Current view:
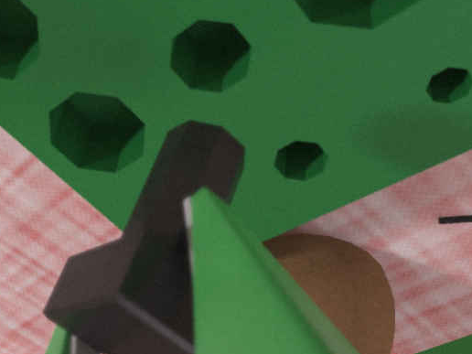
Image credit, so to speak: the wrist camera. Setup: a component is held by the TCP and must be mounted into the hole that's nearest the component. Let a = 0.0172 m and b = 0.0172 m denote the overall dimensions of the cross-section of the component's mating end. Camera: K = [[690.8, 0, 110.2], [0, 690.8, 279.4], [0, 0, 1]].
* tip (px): (206, 150)
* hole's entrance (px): (210, 57)
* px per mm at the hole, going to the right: 4.2
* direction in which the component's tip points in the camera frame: [0.37, -0.83, 0.42]
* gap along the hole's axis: 28.4 mm
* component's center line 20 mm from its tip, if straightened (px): (196, 214)
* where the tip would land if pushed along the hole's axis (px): (217, 74)
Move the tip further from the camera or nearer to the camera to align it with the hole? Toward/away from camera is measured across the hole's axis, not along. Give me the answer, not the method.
nearer
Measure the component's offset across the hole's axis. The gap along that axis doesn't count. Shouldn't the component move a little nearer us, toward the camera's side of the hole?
Yes
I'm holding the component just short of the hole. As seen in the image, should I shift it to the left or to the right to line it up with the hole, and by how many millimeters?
To the left, 2.3 mm
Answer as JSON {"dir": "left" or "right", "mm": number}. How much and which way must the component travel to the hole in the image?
{"dir": "left", "mm": 2.3}
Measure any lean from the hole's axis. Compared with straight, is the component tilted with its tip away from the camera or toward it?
It's tilted with its tip toward the camera.
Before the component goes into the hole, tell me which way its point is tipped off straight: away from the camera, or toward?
Toward
